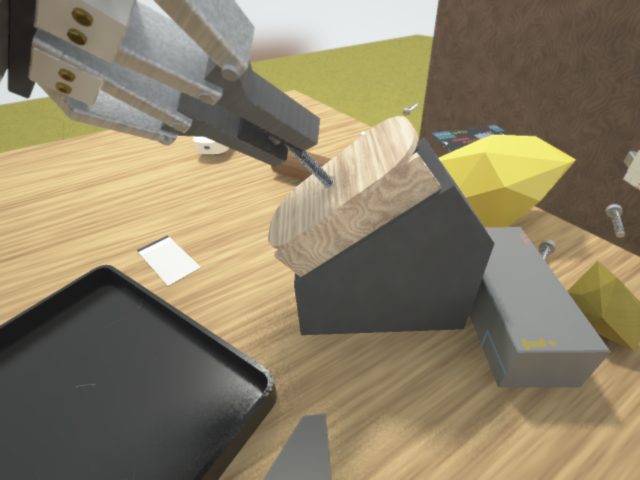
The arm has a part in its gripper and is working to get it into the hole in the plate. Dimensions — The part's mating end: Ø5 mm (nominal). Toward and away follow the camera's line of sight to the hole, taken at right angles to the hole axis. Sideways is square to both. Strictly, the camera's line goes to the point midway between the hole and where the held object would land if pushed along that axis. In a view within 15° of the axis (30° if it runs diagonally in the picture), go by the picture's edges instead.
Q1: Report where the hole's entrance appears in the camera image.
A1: (327, 182)

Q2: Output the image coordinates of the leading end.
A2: (330, 184)

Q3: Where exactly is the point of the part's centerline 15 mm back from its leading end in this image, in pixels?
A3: (307, 161)

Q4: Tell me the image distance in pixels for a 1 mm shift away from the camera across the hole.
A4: 0.8

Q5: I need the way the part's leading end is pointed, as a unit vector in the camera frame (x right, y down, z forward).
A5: [0.65, 0.59, 0.48]

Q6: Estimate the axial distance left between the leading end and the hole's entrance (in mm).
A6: 1.3 mm

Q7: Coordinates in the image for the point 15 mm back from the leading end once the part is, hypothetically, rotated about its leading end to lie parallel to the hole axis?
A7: (307, 161)

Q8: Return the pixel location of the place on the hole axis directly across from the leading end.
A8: (326, 180)

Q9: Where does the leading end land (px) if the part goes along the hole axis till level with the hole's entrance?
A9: (332, 186)

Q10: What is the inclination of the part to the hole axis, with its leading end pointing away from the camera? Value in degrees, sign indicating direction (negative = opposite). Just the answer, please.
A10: 0

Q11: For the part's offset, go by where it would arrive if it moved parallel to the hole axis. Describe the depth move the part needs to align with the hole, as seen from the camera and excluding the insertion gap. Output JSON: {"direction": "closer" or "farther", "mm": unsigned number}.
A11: {"direction": "farther", "mm": 6.5}
